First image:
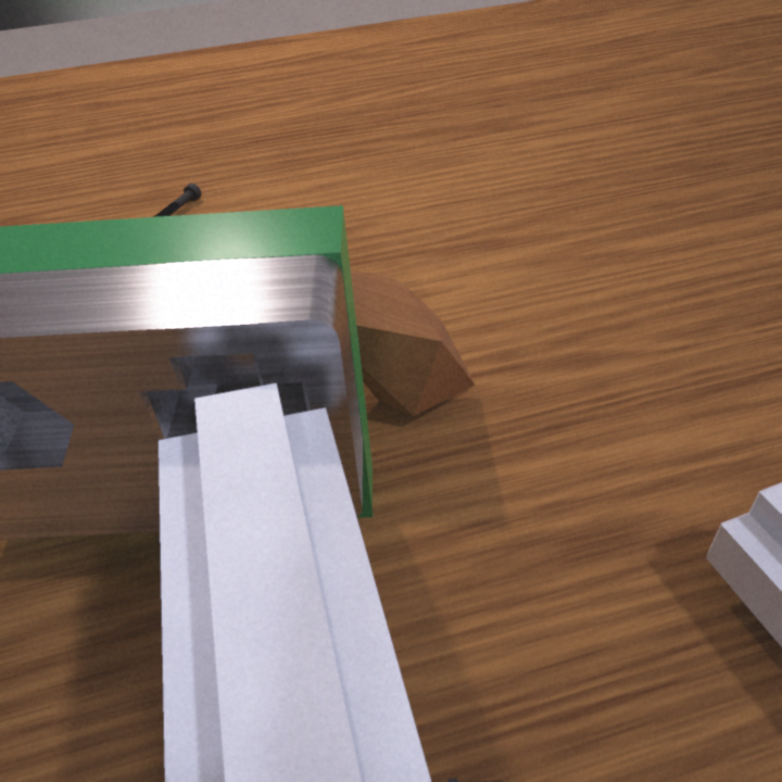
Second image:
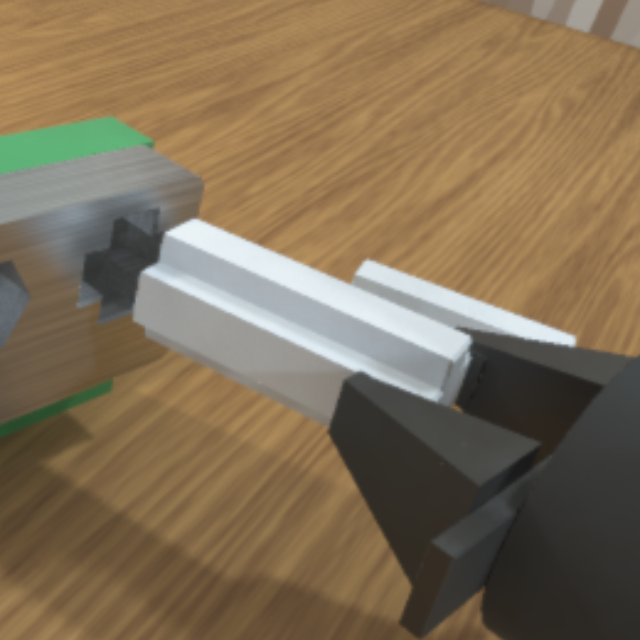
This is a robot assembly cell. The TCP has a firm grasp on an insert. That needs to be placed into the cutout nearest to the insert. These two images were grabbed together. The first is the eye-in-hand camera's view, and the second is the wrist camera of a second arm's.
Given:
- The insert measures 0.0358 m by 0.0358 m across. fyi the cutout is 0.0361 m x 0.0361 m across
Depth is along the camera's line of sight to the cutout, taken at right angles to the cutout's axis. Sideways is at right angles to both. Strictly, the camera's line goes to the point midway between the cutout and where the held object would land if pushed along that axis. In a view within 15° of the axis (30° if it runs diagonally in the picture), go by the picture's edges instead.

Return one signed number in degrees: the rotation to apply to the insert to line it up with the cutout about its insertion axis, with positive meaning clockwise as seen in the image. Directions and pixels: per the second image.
-2.0

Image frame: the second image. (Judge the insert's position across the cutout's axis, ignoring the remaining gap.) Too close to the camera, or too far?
Too far.

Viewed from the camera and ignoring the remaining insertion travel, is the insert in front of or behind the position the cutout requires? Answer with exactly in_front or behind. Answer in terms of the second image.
behind

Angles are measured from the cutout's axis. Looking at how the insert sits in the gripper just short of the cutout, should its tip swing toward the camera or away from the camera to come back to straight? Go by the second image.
Its tip should swing 10.2° away from the camera.

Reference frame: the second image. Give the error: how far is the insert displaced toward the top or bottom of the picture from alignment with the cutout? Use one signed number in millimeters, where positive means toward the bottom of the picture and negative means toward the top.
-4.4 mm

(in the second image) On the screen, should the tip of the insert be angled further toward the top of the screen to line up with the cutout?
Yes

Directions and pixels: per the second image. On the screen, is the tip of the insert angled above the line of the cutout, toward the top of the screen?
No
